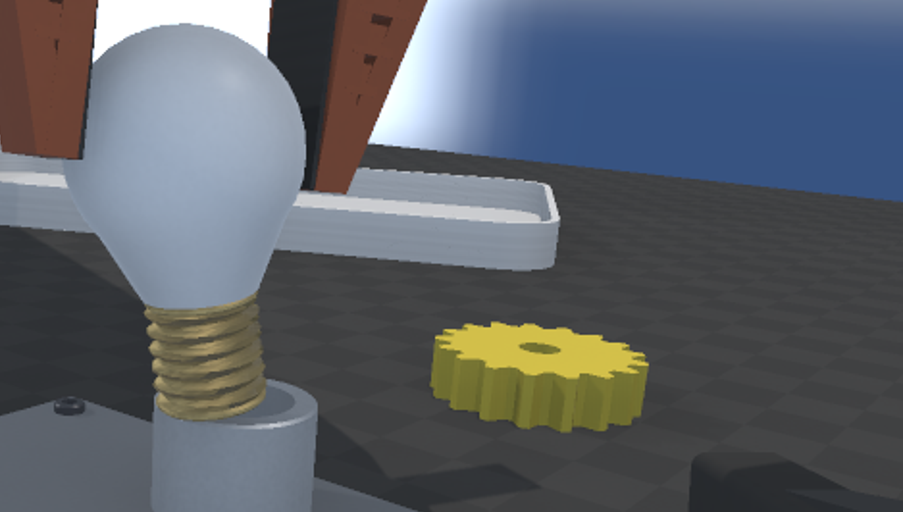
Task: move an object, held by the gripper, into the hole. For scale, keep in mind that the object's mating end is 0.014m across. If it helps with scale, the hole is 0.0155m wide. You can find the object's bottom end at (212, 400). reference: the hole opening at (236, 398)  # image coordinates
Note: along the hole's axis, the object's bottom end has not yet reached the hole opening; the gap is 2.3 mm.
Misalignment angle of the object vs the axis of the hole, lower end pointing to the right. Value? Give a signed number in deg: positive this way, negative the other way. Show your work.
Lower end at (212, 400)
30 mm back along its center line: (185, 156)
If it were straight, that would be at (222, 154)
The difference has a component of 36.5 px to the left
At about 8.73 px/mm, that's 36.5 / 8.73 = 4.2 mm
Its tail end leans asin(4.2 / 30) = 8° that way, so its lower end points to the right
Answer: 8
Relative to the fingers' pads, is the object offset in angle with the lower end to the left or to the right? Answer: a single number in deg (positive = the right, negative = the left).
16
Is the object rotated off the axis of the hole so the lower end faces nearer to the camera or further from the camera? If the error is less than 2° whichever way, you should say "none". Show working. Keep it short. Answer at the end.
If it were straight, the object would be seen about 72° from end-on
It's seen about 69° from end-on
Its tail end leans 72 - 69 = 3° nearer to the camera, so its lower end points further from the camera
Answer: further
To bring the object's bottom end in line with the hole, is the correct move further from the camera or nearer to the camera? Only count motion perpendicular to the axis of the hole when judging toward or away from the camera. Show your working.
Lower end at (212, 400), hole at (236, 398)
Gap along the axis ≈ 2.3 mm
Pushed straight in, it lands at (211, 418)
Its miss has a component of 21.3 px nearer to the camera
Scale that way ≈ 2.5 px/mm
Offset = 21.3 / 2.5 = 8.5 mm
Answer: further
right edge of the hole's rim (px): (295, 401)
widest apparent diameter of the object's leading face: 109 px
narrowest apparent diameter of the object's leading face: 39 px
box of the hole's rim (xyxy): [177, 381, 295, 417]
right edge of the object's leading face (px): (266, 396)
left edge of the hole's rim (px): (177, 395)
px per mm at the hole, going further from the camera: 2.4
